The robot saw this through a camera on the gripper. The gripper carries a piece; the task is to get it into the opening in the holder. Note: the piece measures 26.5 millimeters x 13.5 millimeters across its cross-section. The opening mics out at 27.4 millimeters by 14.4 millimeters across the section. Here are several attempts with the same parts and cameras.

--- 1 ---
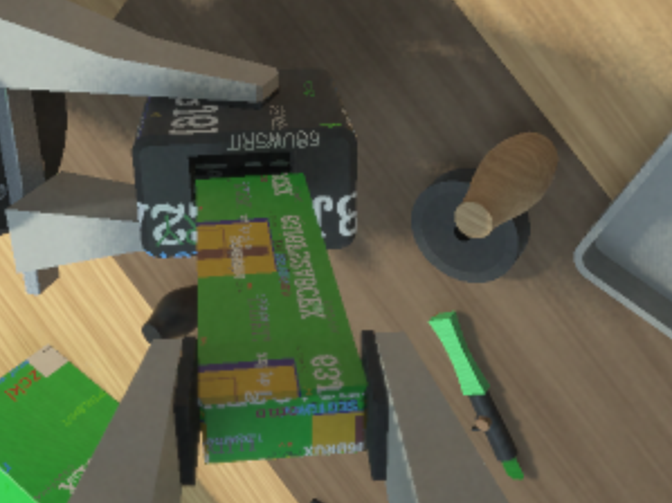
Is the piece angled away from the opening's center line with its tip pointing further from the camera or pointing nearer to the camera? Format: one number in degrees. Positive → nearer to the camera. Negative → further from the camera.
0
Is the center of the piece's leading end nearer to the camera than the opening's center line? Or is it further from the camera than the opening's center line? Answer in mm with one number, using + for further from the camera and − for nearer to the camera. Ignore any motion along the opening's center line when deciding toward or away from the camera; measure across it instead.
2
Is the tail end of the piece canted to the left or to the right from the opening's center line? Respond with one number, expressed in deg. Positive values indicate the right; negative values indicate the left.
2
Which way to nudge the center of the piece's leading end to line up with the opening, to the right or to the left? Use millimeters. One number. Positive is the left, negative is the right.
2
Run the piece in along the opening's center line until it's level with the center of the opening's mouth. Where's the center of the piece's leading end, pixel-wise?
[250, 187]

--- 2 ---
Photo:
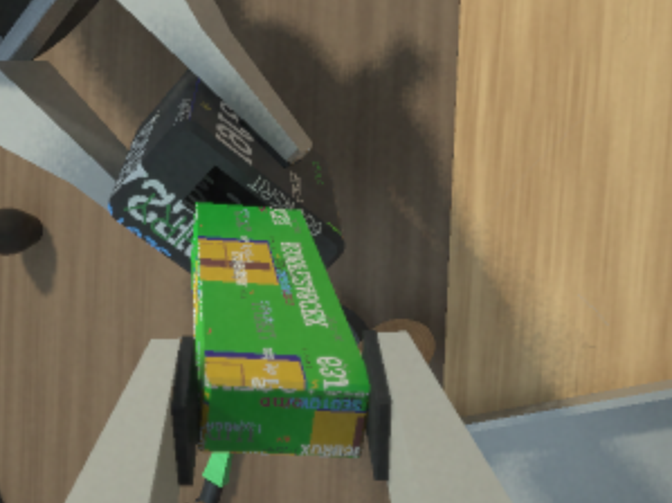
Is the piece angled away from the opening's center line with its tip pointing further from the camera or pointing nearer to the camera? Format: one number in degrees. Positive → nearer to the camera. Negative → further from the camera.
-7
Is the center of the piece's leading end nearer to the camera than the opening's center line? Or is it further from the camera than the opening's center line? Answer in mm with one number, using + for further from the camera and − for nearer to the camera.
0
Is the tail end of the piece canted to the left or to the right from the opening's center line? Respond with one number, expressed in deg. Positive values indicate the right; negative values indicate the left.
5
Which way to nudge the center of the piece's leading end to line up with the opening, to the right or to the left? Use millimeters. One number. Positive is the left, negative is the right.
2
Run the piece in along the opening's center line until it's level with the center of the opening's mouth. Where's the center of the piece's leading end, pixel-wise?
[246, 216]

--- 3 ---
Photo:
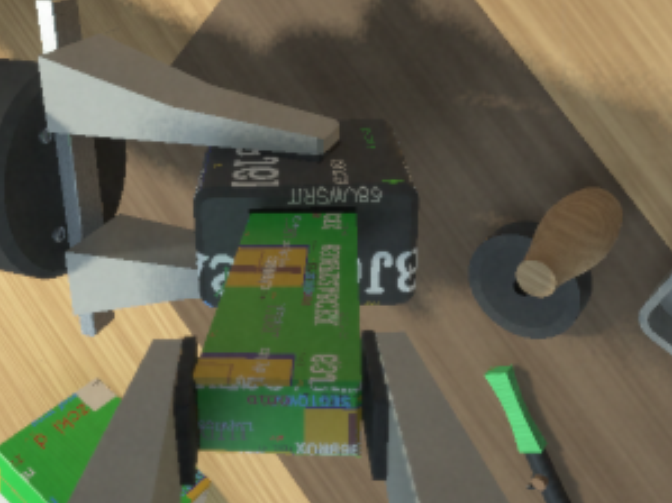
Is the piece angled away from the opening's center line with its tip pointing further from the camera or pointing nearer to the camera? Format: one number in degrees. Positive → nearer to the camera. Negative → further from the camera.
-6
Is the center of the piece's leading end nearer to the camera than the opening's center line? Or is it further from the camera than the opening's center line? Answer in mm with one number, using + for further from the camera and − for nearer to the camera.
0
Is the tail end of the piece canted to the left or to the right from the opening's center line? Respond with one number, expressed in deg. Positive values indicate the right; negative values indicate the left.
-4
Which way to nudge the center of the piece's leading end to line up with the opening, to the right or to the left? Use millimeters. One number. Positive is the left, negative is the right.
0
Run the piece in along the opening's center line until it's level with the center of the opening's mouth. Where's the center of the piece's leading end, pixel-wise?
[303, 233]

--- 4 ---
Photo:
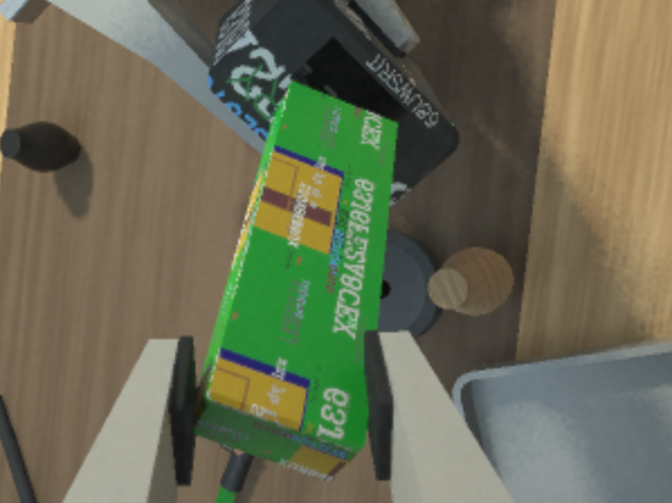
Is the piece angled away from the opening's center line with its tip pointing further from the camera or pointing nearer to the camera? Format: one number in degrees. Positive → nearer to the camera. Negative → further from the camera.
15
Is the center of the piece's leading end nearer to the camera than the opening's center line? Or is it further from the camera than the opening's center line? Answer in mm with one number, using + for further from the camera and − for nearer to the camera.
3
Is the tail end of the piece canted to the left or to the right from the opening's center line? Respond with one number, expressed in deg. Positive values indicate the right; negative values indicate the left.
-15
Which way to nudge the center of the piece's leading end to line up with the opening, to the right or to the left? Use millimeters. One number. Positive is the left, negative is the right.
-5
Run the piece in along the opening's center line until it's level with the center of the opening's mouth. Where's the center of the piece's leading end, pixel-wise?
[332, 112]

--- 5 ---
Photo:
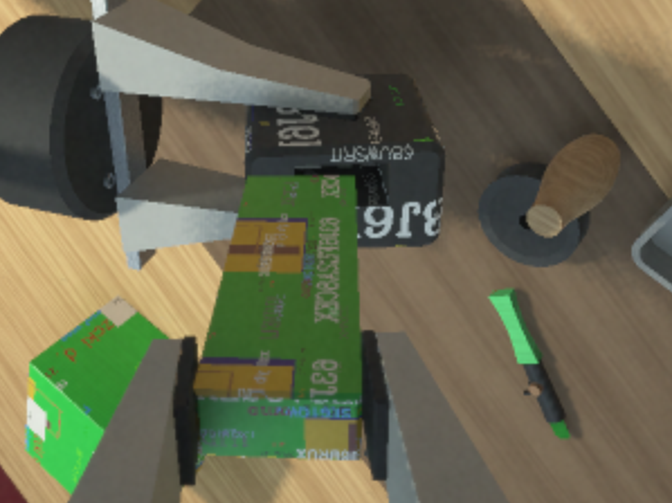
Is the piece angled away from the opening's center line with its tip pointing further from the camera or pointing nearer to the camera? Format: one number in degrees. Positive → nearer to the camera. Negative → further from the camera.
-5
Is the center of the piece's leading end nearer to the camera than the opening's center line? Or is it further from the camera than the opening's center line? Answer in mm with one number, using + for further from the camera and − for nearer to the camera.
-15
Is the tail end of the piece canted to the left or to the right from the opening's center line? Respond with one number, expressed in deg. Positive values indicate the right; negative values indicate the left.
-4
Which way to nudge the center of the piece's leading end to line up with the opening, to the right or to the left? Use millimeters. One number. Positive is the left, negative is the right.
-11
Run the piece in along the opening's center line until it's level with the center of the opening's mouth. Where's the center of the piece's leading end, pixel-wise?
[296, 146]

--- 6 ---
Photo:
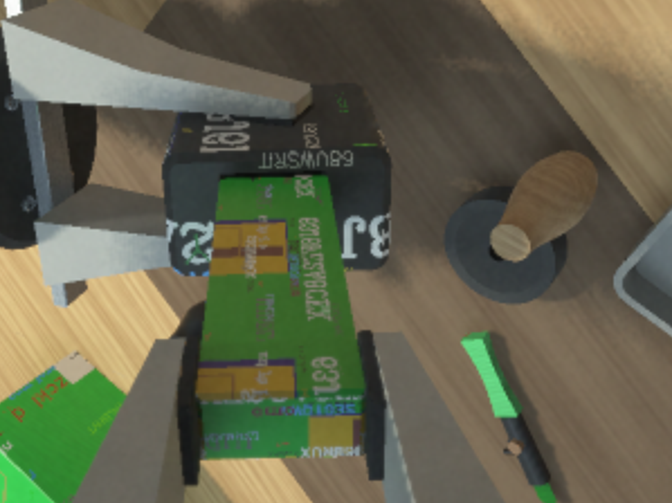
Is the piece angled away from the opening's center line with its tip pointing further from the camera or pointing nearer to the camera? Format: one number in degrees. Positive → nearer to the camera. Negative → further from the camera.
0
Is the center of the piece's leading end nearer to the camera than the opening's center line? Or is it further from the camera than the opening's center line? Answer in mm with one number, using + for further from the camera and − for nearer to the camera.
0
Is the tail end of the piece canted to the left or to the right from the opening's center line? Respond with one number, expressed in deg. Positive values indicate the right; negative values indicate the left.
0
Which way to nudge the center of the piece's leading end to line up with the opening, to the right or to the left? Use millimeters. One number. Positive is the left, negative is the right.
0
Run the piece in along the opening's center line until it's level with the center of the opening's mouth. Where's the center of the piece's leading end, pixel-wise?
[274, 198]

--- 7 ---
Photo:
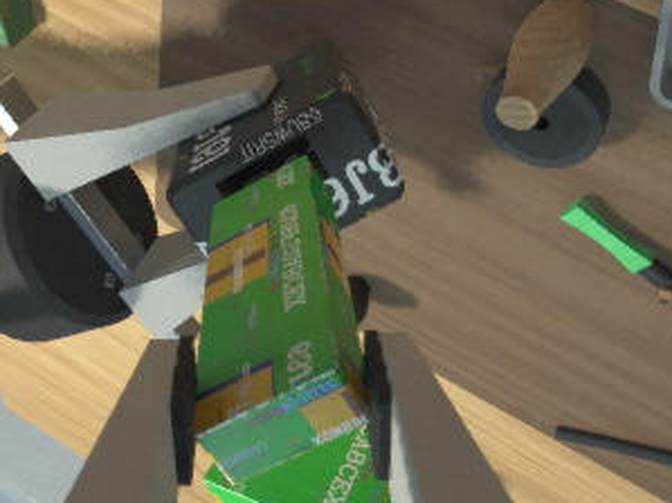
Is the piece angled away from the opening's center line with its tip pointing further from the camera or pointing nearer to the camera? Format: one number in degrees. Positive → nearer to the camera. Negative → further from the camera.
0
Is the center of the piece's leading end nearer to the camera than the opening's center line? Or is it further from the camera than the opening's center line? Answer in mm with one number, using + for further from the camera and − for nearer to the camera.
0
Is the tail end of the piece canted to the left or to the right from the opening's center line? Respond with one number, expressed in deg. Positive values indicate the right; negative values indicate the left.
0
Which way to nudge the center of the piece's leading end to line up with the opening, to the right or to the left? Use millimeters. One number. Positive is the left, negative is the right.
0
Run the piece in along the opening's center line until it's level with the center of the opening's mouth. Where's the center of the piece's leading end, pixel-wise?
[272, 180]

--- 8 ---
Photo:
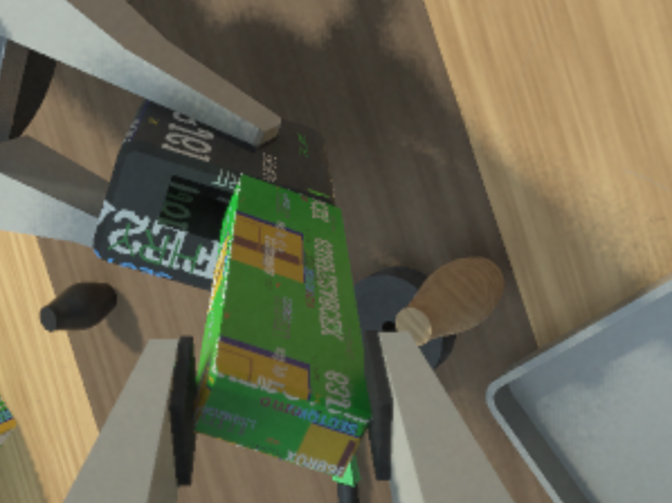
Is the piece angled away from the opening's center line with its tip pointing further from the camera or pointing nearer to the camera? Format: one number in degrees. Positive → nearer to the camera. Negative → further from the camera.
-2
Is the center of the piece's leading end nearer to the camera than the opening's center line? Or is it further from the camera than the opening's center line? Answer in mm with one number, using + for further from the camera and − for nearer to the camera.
-2
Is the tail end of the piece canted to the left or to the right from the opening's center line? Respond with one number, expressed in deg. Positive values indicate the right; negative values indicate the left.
-1
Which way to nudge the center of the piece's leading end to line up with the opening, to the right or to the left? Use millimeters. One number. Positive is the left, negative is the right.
17
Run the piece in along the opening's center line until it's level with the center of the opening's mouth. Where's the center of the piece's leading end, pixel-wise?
[281, 212]
